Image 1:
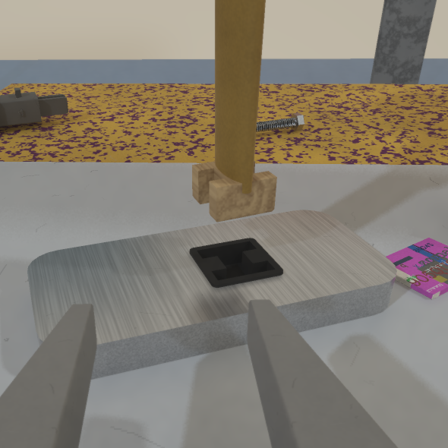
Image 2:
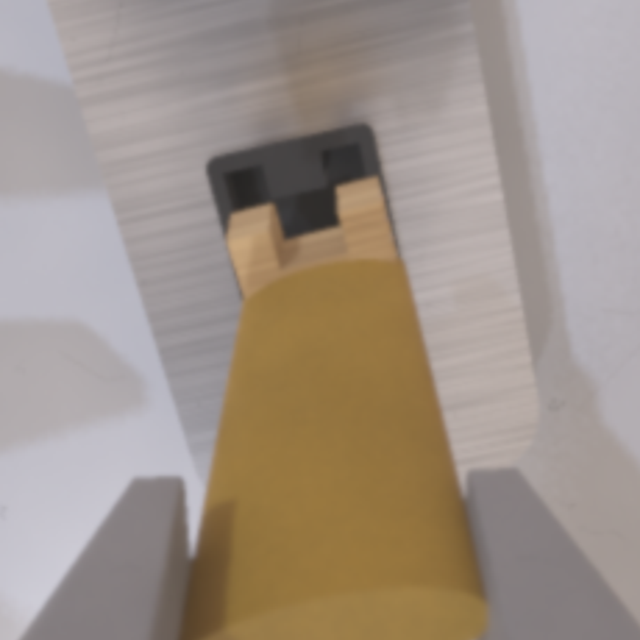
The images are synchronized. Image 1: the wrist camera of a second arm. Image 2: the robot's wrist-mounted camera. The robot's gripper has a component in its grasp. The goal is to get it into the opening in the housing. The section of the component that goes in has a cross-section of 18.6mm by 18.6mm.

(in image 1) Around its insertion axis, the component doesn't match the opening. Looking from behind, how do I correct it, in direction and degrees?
Clockwise by 2°
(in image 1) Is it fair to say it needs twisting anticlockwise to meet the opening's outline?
No
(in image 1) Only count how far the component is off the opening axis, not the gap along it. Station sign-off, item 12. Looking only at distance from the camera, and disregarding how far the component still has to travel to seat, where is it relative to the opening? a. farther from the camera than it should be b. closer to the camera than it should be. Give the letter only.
a
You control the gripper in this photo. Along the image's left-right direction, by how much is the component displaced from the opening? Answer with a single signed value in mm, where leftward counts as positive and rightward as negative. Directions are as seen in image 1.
+1.6 mm
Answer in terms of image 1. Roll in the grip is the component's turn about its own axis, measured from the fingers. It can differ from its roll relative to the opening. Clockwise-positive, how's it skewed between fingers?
-14°
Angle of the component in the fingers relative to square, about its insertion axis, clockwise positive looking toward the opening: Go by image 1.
-14°
